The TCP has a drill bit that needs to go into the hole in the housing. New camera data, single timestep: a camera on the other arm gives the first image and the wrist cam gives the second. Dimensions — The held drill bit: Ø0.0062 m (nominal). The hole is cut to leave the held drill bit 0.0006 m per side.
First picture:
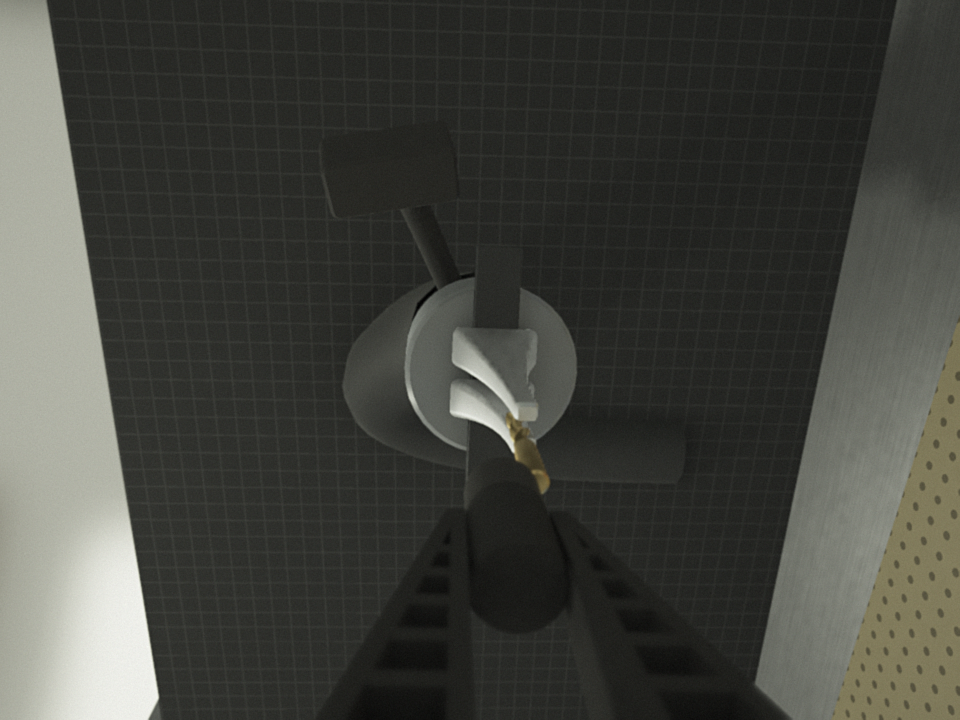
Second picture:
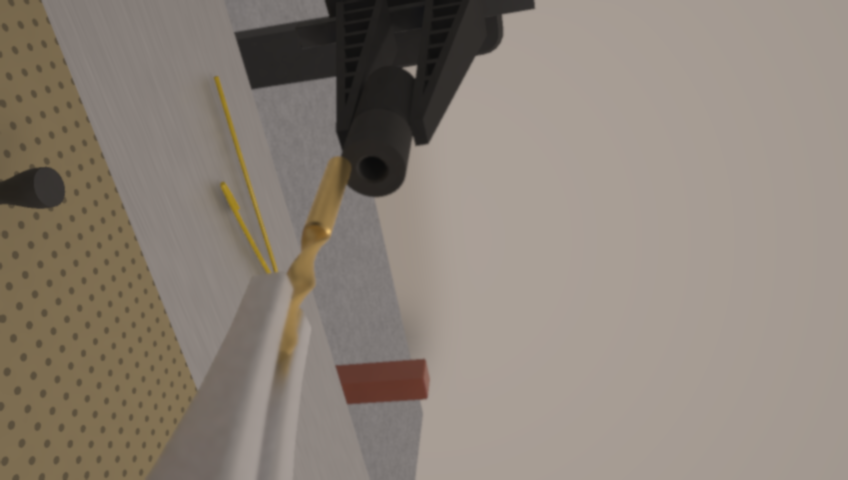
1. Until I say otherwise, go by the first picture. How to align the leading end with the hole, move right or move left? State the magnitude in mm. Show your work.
Leading end at (536, 483), hole at (501, 493)
Gap along the axis ≈ 0.2 mm
Pushed straight in, it lands at (536, 483)
Its miss has a component of 36.3 px right
Scale that way ≈ 4.27 px/mm
Offset = 36.3 / 4.27 = 8.5 mm
Answer: left, 8.5 mm
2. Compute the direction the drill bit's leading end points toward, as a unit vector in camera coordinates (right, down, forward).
[0.02, 0.18, -0.98]
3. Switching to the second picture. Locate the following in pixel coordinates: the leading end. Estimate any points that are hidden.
(339, 165)
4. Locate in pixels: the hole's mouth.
(372, 169)
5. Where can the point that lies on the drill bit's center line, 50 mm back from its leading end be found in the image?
(293, 301)
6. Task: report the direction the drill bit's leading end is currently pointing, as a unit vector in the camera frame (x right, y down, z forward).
[0.07, -0.63, 0.78]
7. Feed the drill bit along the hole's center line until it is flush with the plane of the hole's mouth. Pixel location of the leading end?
(339, 165)
